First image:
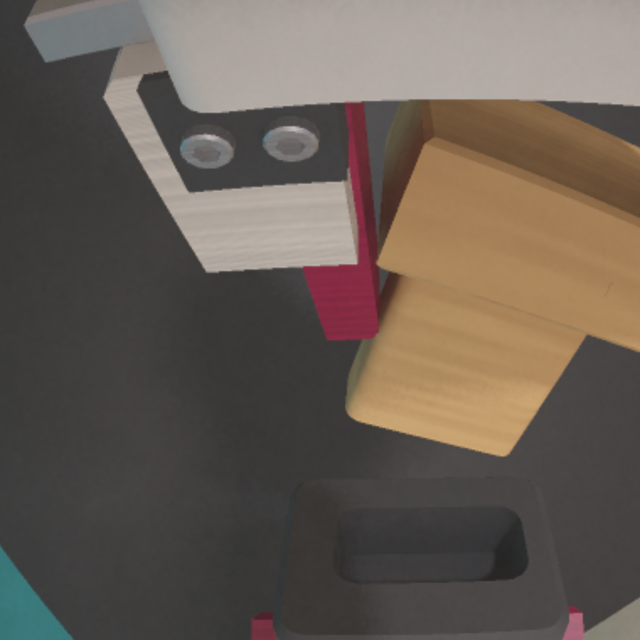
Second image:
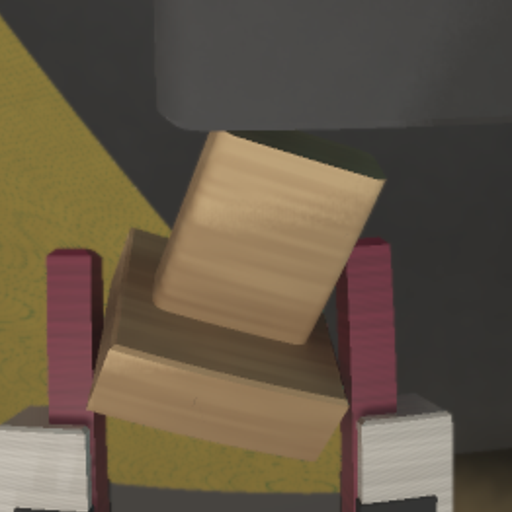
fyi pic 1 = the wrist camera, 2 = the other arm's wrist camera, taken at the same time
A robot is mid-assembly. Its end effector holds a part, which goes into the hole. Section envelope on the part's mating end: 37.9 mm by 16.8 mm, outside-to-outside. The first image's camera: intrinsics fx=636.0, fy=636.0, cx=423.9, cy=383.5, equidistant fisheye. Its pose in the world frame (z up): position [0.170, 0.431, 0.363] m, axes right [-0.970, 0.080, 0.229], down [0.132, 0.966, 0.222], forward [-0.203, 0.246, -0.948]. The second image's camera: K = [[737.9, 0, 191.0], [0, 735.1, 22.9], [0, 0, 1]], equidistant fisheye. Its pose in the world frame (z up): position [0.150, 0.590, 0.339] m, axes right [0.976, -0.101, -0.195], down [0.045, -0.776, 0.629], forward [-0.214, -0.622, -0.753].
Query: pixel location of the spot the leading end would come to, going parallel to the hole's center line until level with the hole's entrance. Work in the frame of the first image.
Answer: (427, 482)
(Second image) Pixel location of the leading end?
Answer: (301, 143)
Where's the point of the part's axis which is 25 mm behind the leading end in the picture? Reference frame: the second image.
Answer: (260, 240)
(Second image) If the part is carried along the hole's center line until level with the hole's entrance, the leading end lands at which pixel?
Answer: (305, 45)
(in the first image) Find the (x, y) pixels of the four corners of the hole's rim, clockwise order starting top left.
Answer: (336, 507), (518, 504), (532, 578), (331, 583)
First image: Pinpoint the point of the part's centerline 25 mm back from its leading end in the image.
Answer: (476, 324)
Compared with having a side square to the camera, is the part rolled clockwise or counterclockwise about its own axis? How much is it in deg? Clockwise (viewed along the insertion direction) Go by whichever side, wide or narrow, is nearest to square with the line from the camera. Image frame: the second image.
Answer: 15.4° clockwise
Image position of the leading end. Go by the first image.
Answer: (430, 412)
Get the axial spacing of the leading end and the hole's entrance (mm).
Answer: 22.0
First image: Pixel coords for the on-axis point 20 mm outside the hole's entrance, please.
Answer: (433, 480)
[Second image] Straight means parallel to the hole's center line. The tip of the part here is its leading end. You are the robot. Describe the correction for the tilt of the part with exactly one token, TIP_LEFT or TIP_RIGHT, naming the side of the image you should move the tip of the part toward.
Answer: TIP_LEFT
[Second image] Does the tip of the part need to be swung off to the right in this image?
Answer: No.
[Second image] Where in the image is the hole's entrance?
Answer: (320, 76)
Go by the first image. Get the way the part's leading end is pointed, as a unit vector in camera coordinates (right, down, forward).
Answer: [-0.36, 0.72, 0.60]
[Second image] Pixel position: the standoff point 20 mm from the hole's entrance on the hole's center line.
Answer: (315, 175)
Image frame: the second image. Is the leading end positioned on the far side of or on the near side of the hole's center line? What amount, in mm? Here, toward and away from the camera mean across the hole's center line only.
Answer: 18.7 mm to the far side
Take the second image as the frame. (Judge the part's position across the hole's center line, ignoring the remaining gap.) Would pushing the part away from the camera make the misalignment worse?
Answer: Yes
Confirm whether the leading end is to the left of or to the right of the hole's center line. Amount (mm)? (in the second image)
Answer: 3.1 mm left
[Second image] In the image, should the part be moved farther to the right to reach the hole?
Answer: Yes
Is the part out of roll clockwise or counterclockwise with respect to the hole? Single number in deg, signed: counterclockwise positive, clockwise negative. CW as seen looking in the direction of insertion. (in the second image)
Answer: 0.0
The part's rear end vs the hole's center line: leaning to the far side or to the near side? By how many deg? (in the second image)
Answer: 6.4° to the near side
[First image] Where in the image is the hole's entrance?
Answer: (430, 543)
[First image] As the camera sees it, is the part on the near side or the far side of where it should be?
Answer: the far side
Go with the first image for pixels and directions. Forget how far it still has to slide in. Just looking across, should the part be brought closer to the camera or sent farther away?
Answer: closer
